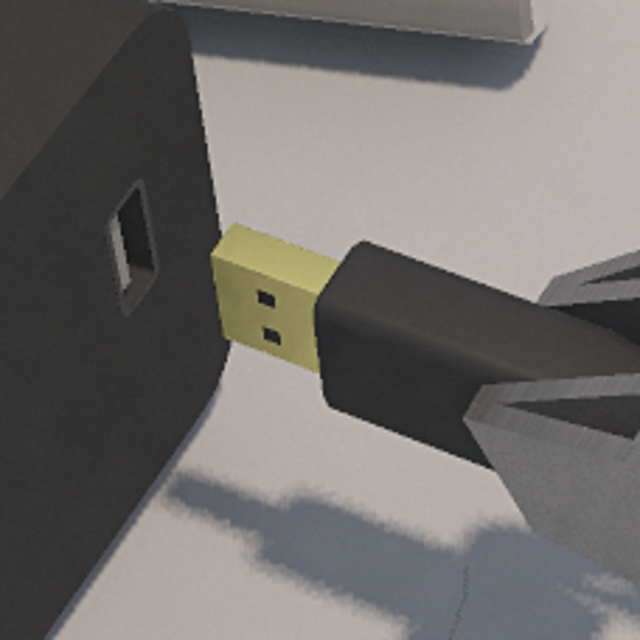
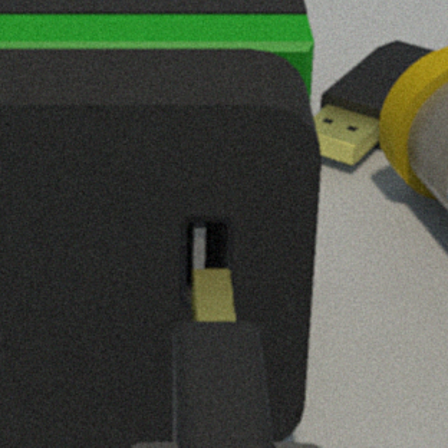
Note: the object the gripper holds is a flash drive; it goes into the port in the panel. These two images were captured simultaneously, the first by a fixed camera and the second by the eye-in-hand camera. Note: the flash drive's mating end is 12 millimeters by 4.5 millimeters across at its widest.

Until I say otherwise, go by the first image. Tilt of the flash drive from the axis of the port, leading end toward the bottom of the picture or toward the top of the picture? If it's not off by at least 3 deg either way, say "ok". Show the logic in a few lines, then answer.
Leading end at (227, 279)
20 mm back along its center line: (419, 352)
If it were straight, that would be at (419, 352)
The difference has a component of 0.0 px toward the top of the picture
At about 11.12 px/mm, that's 0.0 / 11.12 = 0.0 mm
Its rear end leans asin(0.0 / 20) = 0° that way
Final answer: ok
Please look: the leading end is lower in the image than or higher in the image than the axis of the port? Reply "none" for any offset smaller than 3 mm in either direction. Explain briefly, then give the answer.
Leading end at (227, 279), port at (132, 248)
Gap along the axis ≈ 10.4 mm
Pushed straight in, it lands at (131, 243)
Its miss has a component of 4.3 px toward the top of the picture
Scale that way ≈ 10.76 px/mm
Offset = 4.3 / 10.76 = 0.4 mm
Final answer: none
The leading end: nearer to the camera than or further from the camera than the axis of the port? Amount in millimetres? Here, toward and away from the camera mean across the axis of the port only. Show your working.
The first image: leading end at (227, 279), port at (132, 248)
The second image: leading end at (210, 308), port at (206, 263)
Let g be the gap along the axis, d the offset away from the first image's camera, and s the offset downward in the first image
s ≈ -0.4 mm
In the first image it looks 9.1 mm out along the axis: 0.91 g + 0.42 d = 9.1
In the second image it looks 0.0 mm across the axis (right is positive): 0.49 d - 0.87 s = 0.0
Solving: g = 10.3 mm, d = -0.7 mm
Final answer: 0.7 mm nearer
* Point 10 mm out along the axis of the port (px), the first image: (225, 283)
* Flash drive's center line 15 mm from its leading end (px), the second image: (216, 391)
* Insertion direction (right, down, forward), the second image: [0.00, -0.44, 0.90]
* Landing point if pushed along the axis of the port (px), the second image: (206, 258)
